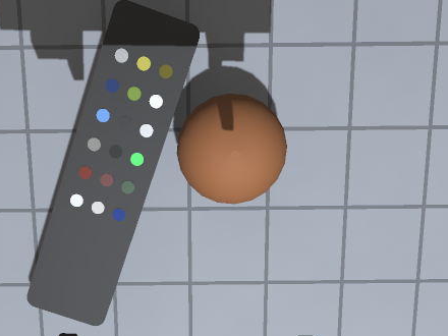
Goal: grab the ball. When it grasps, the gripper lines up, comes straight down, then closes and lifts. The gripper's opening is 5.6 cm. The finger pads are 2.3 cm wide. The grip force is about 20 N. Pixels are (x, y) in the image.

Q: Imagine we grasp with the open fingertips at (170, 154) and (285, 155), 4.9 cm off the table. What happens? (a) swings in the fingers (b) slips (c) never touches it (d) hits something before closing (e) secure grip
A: b
